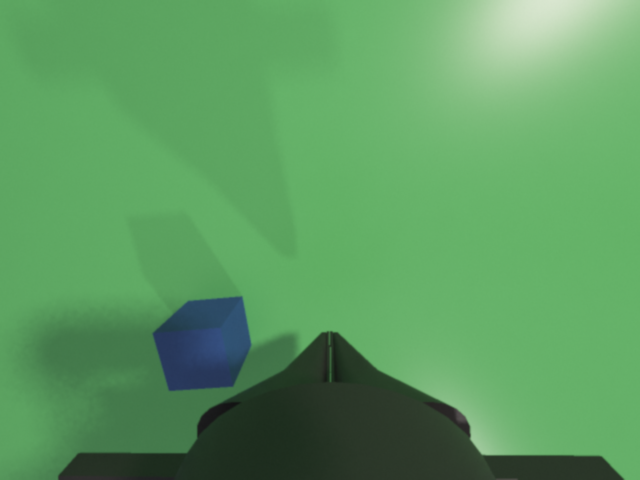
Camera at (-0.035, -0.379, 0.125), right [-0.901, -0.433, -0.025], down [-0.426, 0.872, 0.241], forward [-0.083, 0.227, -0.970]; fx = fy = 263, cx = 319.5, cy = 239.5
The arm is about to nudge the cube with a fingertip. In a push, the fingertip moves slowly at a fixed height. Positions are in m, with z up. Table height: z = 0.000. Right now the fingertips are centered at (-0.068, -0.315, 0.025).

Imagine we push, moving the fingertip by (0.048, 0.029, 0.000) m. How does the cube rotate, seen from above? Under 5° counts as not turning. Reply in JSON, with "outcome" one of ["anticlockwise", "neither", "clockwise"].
{"outcome": "neither"}

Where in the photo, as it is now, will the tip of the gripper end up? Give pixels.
(204, 353)

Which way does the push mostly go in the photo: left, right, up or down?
left
